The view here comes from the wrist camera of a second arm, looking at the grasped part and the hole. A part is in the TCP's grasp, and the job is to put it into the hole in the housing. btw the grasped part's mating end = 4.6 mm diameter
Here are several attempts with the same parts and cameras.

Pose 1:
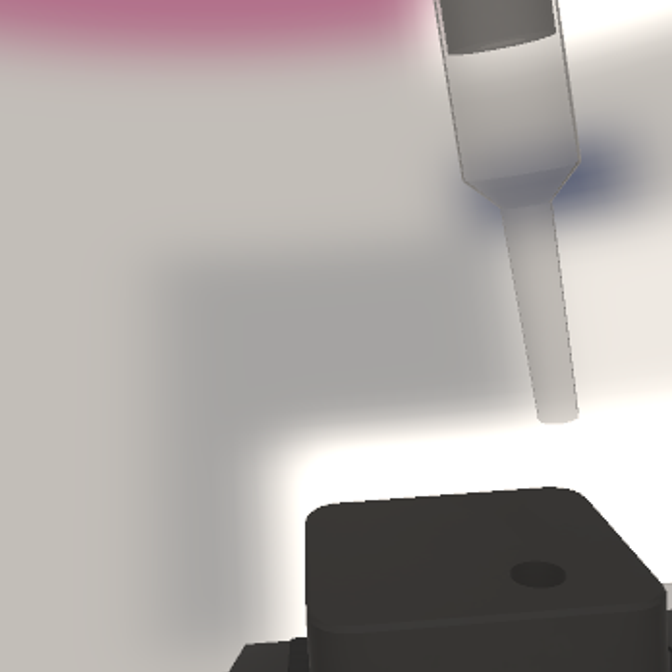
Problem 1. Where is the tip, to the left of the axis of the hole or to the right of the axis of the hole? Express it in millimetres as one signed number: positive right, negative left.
+2.5
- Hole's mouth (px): (537, 574)
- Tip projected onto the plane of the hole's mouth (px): (565, 577)

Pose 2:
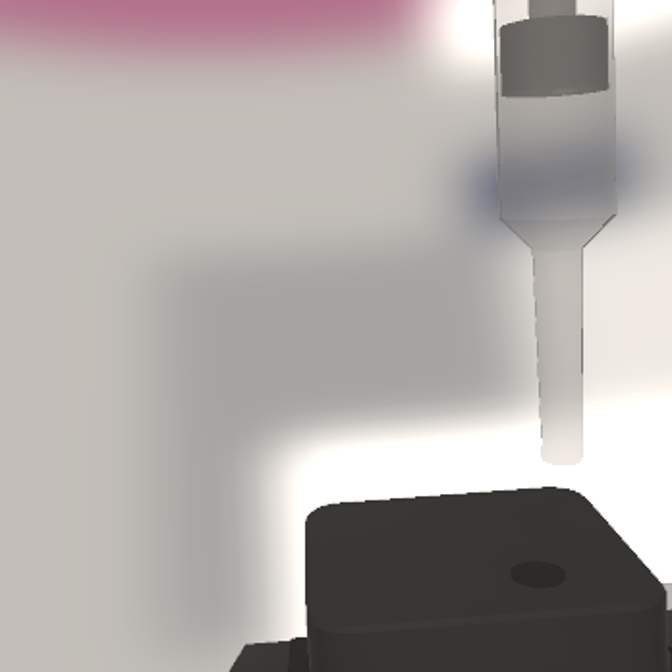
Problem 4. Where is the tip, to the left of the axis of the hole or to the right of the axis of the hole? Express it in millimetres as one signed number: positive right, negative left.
+2.7
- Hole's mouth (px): (537, 574)
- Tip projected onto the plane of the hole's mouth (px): (566, 570)

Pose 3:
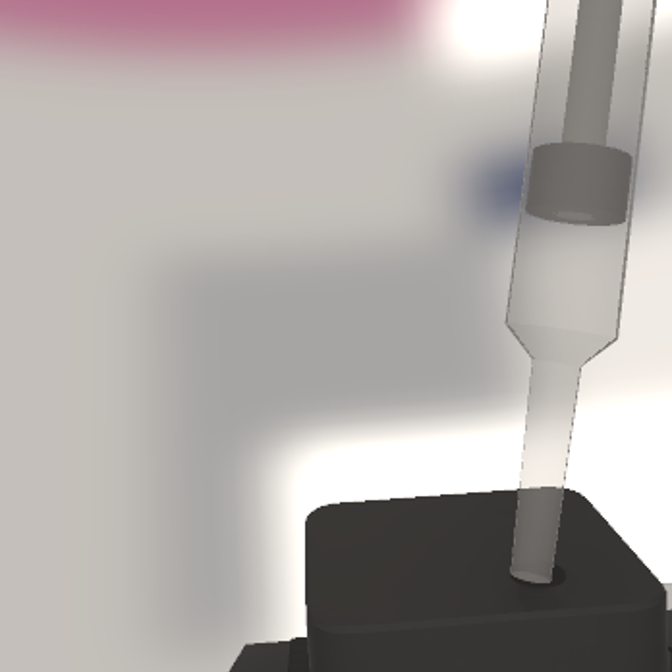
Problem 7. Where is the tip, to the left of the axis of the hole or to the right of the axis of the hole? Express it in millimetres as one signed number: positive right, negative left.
-0.7
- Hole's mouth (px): (537, 574)
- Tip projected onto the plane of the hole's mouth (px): (530, 584)

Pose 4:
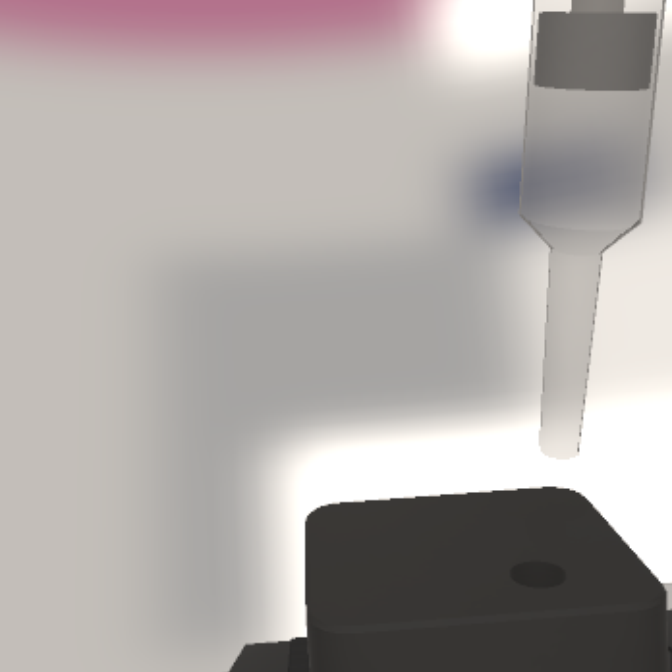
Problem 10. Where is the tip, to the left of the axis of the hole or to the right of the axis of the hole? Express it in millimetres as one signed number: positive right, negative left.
+2.4
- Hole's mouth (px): (537, 574)
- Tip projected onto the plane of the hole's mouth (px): (563, 564)

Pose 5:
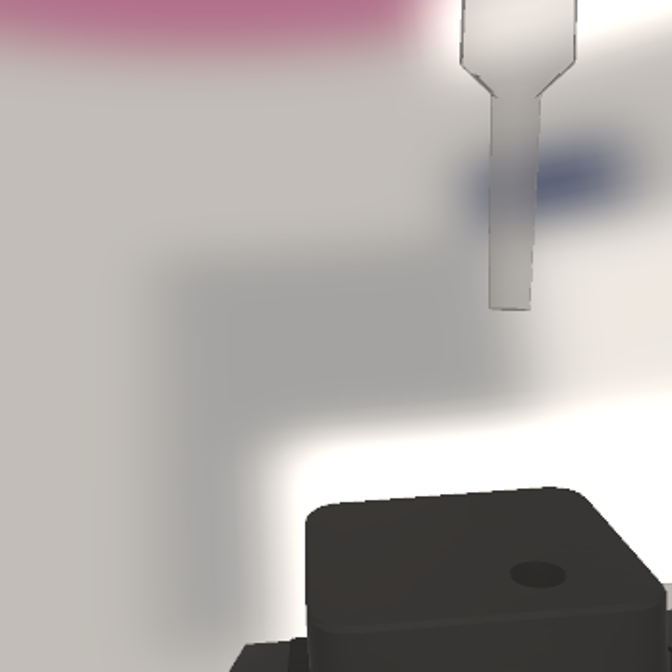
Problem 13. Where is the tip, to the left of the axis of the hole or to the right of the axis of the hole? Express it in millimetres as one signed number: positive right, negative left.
-1.5
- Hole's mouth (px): (537, 574)
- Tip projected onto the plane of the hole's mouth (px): (522, 590)

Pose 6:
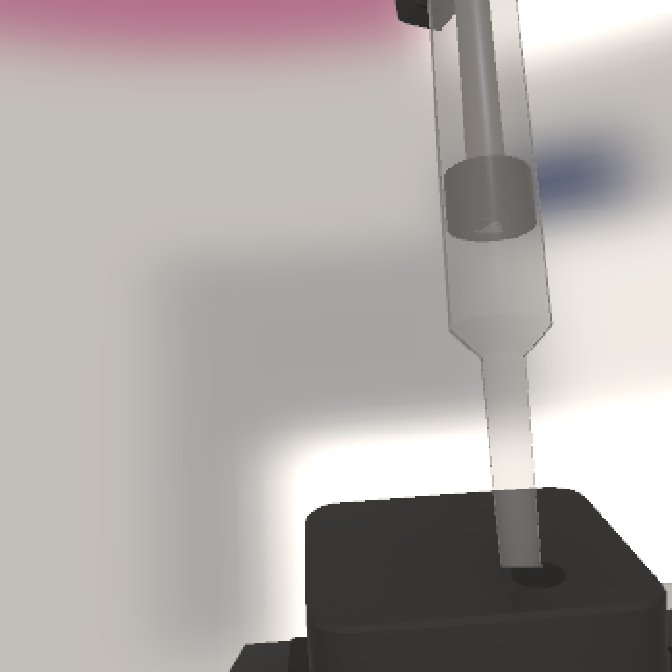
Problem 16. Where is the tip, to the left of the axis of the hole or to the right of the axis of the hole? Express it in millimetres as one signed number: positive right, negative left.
-1.5
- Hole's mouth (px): (537, 574)
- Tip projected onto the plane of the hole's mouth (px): (521, 583)

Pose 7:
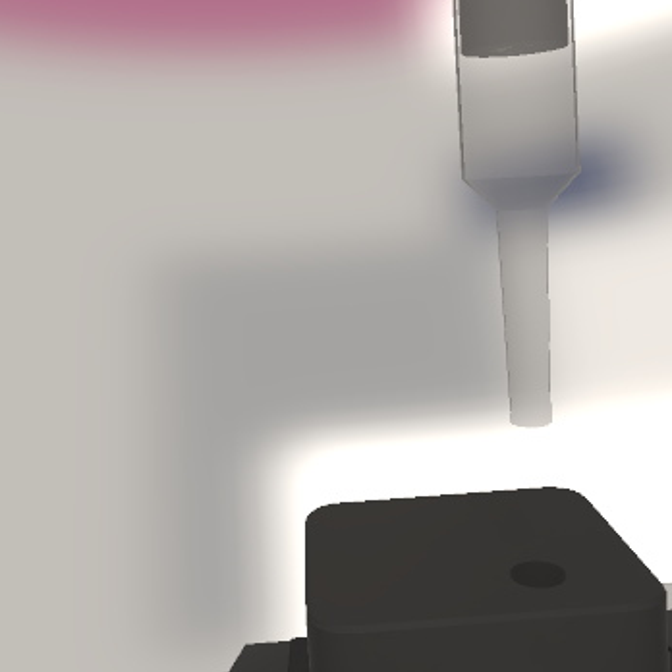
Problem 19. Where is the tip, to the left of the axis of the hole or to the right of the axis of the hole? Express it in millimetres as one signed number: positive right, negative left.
0.0
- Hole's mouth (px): (537, 574)
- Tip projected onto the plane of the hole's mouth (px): (537, 574)

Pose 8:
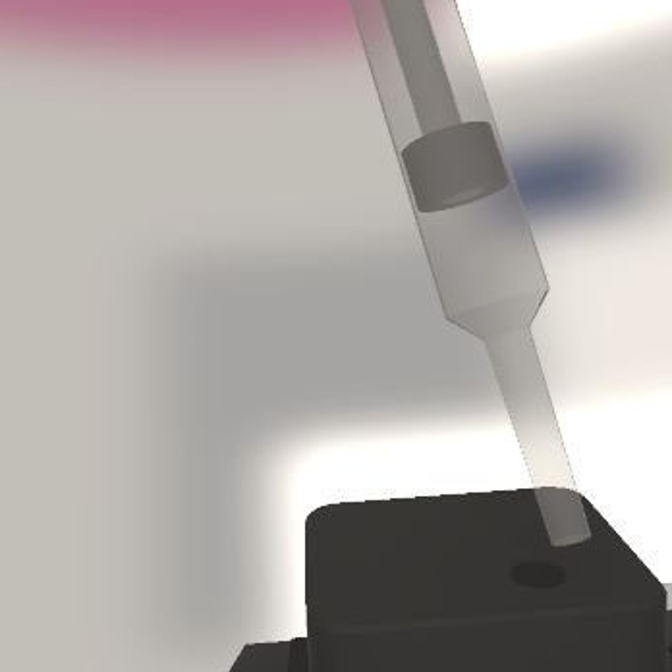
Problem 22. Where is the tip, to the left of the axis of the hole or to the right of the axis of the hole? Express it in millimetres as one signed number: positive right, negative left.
+3.2
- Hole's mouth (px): (537, 574)
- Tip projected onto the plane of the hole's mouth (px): (573, 577)
